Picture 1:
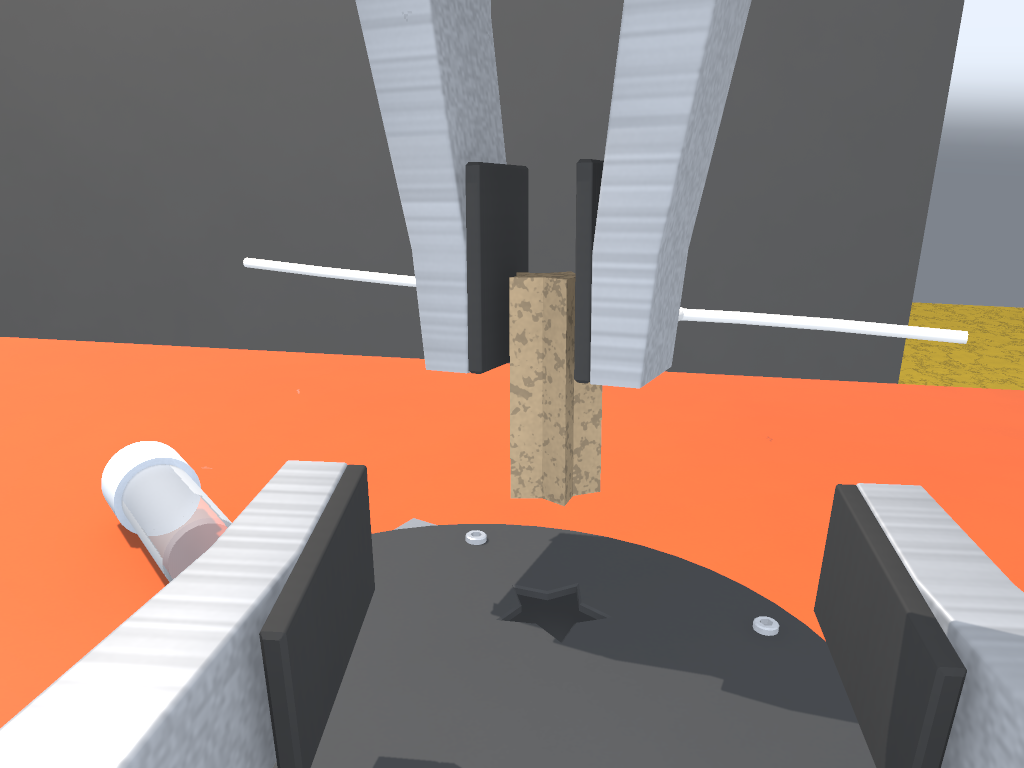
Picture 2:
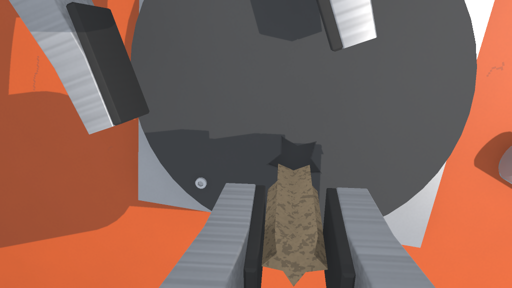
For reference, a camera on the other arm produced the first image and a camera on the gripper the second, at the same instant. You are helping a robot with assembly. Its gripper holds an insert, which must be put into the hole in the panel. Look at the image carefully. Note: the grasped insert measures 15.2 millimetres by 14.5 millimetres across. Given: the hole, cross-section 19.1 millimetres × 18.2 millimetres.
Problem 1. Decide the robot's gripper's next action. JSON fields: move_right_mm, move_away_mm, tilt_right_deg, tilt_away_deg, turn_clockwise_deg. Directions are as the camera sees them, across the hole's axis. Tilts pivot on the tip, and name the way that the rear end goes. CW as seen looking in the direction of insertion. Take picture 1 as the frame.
{"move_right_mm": 1.2, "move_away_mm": 2.0, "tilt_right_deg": 3, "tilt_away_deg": -4, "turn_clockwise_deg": 6}
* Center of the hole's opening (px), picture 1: (552, 608)
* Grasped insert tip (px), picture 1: (552, 490)
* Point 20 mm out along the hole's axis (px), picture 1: (558, 504)
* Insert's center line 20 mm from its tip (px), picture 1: (552, 372)
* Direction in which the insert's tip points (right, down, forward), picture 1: [0.00, 0.98, 0.21]
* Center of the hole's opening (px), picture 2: (295, 160)
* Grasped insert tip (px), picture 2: (293, 183)
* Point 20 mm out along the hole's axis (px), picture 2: (292, 185)
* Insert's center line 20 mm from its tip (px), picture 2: (293, 219)
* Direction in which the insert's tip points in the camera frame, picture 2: [0.07, -0.39, 0.92]
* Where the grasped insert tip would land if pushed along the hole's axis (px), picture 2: (296, 155)
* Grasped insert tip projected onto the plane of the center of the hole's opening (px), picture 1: (545, 613)
